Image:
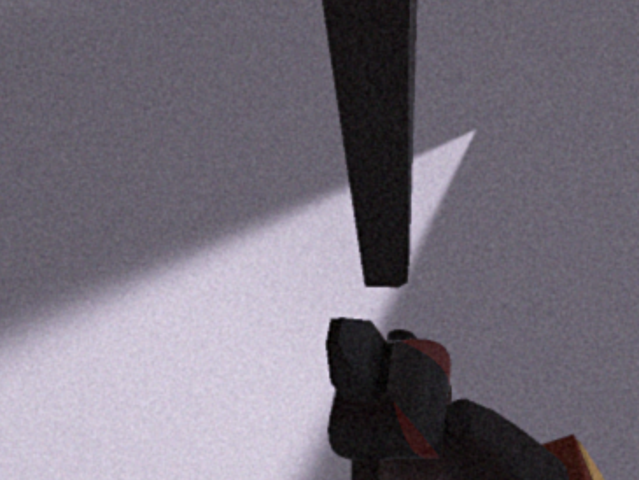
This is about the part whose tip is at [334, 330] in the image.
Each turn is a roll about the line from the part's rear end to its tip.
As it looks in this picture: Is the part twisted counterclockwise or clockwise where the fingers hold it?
clockwise
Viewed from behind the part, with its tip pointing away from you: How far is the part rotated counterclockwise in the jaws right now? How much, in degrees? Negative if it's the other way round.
18
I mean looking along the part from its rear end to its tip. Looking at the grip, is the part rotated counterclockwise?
yes
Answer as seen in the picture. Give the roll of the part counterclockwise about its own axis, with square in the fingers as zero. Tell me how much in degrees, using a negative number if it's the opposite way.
-18
